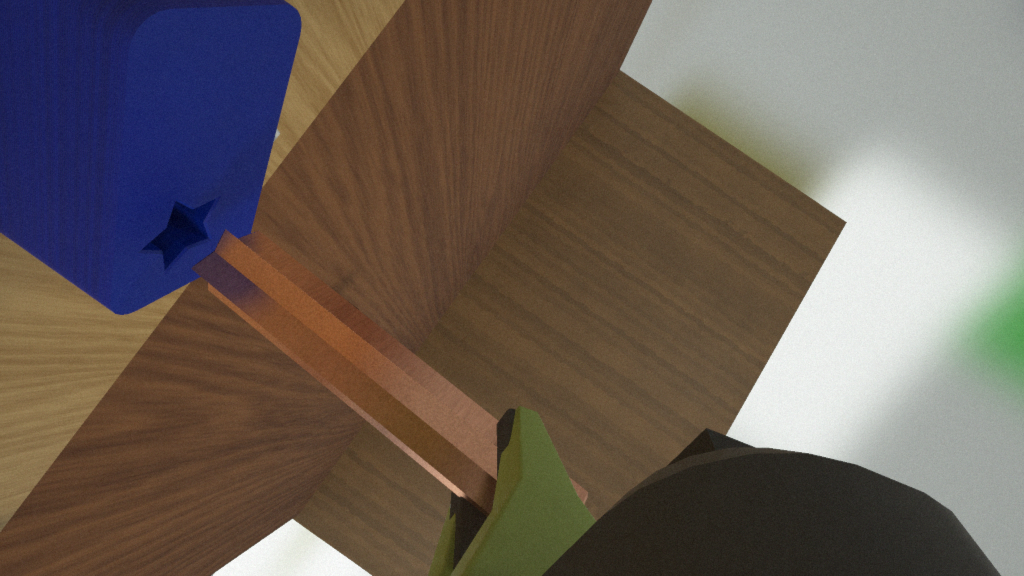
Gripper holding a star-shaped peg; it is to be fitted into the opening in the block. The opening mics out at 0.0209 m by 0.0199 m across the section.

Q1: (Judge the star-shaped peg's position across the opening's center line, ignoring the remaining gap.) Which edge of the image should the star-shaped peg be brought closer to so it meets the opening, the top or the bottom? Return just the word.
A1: bottom
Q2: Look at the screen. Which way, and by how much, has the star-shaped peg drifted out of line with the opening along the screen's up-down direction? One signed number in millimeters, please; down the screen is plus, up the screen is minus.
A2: -1.1 mm
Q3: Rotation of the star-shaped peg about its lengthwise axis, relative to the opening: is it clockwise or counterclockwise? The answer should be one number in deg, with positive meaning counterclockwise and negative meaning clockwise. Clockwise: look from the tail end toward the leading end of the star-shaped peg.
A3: -5
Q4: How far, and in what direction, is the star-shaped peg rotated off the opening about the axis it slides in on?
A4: 5 degrees clockwise
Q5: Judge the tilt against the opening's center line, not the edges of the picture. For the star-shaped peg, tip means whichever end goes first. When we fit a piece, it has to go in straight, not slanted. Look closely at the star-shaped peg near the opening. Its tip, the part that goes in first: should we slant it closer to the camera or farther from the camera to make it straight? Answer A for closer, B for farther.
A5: A
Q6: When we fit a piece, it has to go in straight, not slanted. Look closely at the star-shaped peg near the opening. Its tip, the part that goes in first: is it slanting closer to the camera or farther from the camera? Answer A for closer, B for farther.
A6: B
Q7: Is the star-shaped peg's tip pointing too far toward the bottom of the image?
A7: No
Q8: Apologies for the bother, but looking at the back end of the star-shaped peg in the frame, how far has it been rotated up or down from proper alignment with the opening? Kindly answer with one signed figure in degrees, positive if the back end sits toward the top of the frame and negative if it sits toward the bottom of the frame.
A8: -4°
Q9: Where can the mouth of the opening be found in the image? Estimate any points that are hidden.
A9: [184, 232]
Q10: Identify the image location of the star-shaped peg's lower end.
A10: [225, 255]
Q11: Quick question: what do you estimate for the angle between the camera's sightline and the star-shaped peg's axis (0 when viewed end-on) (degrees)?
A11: 59
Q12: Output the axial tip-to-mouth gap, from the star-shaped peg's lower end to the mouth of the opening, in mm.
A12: 10.4
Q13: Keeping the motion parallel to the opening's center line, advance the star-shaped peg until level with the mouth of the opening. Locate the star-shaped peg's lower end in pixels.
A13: [189, 230]
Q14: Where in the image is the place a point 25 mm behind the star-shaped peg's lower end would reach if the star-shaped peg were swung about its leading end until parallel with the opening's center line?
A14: [312, 316]
